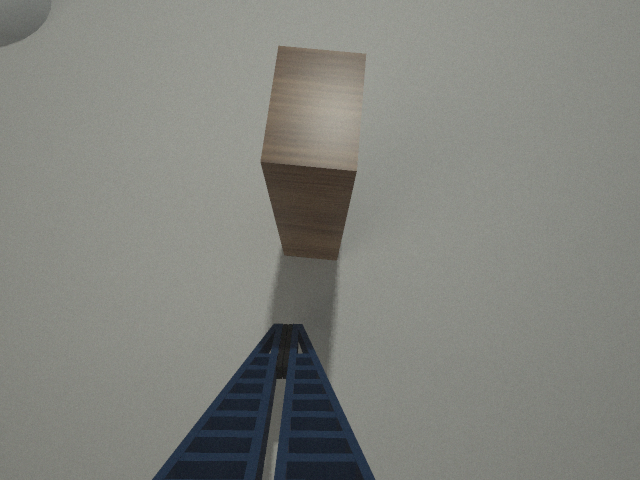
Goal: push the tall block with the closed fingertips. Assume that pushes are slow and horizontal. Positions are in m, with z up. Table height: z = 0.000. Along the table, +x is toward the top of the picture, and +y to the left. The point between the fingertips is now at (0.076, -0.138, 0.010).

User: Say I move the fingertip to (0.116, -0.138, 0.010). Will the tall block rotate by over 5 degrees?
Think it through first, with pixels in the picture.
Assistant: The push goes from (288, 329) to (289, 234).
In the picture, it goes mostly up.
The center of mass is at (315, 179). Projected to the push's height, it's at (314, 213).
The push's line passes left of the center of mass.
Pushing up, left of the center of mass, turns it clockwise.
Answer: Yes.

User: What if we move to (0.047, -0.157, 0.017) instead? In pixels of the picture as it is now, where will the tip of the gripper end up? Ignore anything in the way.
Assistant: (339, 411)

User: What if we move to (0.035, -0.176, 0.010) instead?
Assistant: (389, 445)
